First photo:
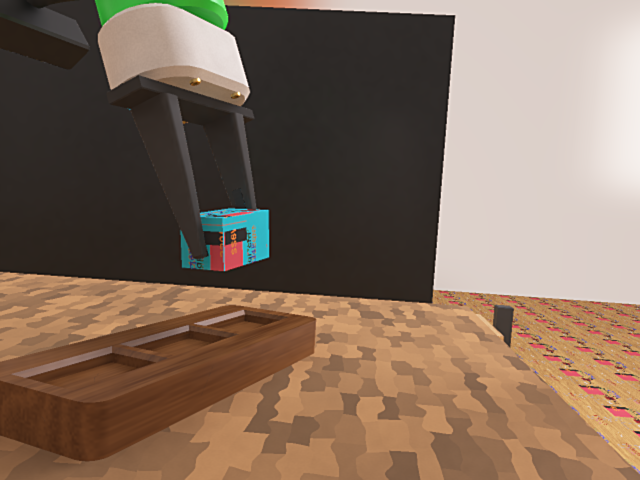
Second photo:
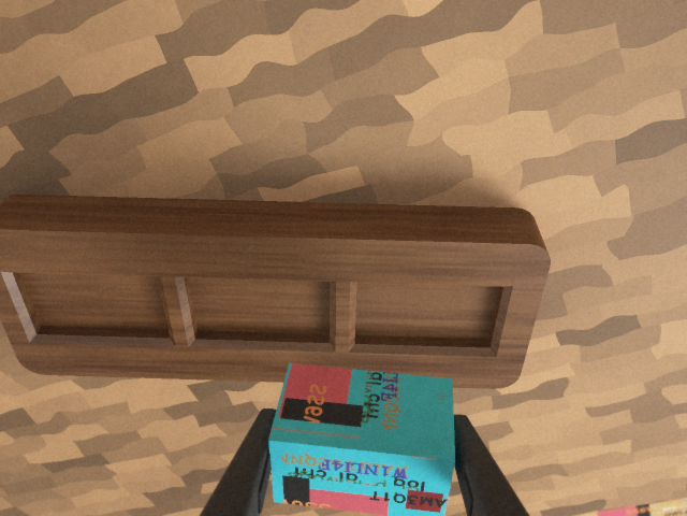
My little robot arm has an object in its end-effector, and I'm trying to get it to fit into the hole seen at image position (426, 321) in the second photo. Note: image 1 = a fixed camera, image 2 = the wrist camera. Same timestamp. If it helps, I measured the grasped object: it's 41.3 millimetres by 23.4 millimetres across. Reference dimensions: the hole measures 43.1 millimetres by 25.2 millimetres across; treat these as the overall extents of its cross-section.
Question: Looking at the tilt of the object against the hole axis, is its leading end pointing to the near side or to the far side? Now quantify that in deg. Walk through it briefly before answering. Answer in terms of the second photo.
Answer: Leading end at [368, 402]
20 mm back along its center line: [360, 466]
If it were straight, that would be at [368, 469]
The difference has a component of 2.1 px to the near side
At about 2.53 px/mm, that's 2.1 / 2.53 = 0.8 mm
Its tail end leans asin(0.8 / 20) = 2° that way, so its leading end points to the far side
Answer: Far side, 2°

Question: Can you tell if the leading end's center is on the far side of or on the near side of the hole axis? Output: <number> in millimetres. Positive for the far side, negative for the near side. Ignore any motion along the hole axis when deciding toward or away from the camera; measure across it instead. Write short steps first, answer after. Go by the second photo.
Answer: The second photo: leading end at [368, 402], hole at [426, 321]
The first photo: leading end at [227, 262], hole at [243, 320]
Let g be the gap along the axis, d the offset away from the second photo's camera, and s the offset to the right in the second photo
s ≈ -17.8 mm
In the second photo it looks 19.6 mm out along the axis: 0.68 g + 0.73 d + 0.05 s = 19.6
In the first photo it looks 28.1 mm out along the axis: 0.98 g - 0.09 d + 0.19 s = 28.1
Solving: g = 32.0 mm, d = -1.7 mm
Answer: -1.7

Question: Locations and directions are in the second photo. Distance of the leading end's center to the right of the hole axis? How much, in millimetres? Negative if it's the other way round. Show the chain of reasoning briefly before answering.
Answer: Leading end at [368, 402], hole at [426, 321]
Gap along the axis ≈ 32.1 mm
Pushed straight in, it lands at [367, 319]
Its miss has a component of 58.8 px left
Scale that way ≈ 3.3 px/mm
Offset = 58.8 / 3.3 = 17.8 mm
Answer: -17.8

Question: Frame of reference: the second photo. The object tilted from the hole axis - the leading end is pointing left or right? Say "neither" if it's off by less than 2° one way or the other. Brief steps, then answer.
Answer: Leading end at [368, 402]
20 mm back along its center line: [360, 466]
If it were straight, that would be at [368, 469]
The difference has a component of 7.3 px left
At about 4.22 px/mm, that's 7.3 / 4.22 = 1.7 mm
Its tail end leans asin(1.7 / 20) = 5° that way, so its leading end points right
Answer: Right
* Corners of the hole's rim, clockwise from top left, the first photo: [199, 323], [245, 310], [284, 317], [242, 331]
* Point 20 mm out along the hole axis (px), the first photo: [245, 282]
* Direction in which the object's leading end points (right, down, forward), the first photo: [0.00, 0.99, 0.16]
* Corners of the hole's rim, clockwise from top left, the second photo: [356, 286], [504, 291], [491, 352], [354, 348]
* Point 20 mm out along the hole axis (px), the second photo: [432, 370]
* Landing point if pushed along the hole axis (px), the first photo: [224, 326]

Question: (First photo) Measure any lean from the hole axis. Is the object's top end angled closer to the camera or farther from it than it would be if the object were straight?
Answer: It's angled closer to the camera.

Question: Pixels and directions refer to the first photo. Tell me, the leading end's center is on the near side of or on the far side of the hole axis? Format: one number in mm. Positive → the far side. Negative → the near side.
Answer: -15.2

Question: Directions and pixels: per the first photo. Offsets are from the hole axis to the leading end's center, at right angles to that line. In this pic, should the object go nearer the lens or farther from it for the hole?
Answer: Farther
